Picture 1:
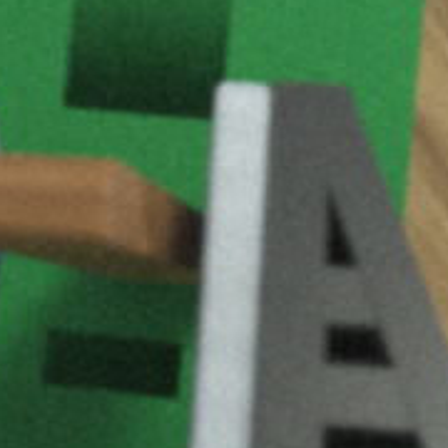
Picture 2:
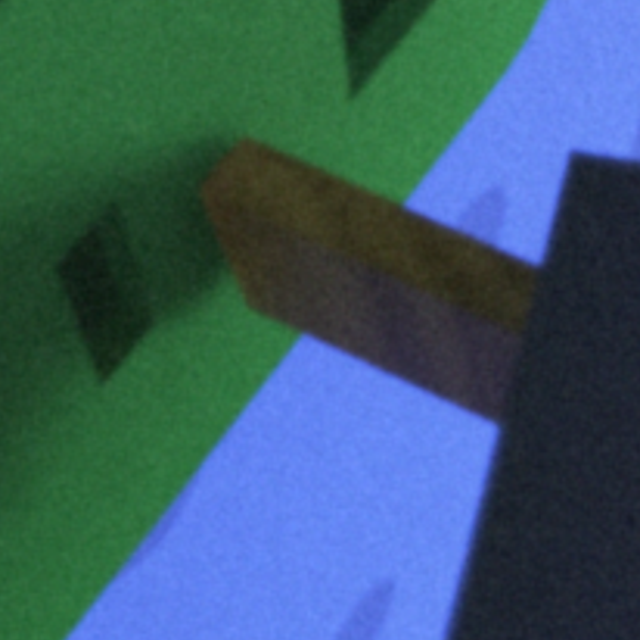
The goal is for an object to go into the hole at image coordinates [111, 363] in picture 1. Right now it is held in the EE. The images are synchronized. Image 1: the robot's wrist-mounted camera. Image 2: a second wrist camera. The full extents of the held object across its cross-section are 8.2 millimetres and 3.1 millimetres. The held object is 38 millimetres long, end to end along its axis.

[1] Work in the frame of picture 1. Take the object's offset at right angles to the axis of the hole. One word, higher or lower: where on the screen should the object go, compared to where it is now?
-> lower
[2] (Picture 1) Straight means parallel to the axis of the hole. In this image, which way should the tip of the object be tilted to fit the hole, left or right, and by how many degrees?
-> Left, 6 degrees
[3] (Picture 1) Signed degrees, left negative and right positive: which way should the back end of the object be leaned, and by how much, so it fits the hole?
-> +6°
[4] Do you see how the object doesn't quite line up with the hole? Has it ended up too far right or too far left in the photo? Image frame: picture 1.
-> It's ended up too far right.
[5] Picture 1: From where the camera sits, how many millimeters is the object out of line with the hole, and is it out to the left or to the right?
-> 4.0 mm, to the right
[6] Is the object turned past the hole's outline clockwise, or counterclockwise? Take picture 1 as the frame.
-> counterclockwise
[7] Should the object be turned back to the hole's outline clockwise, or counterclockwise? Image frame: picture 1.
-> clockwise
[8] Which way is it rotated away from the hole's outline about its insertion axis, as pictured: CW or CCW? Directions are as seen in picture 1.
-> CCW
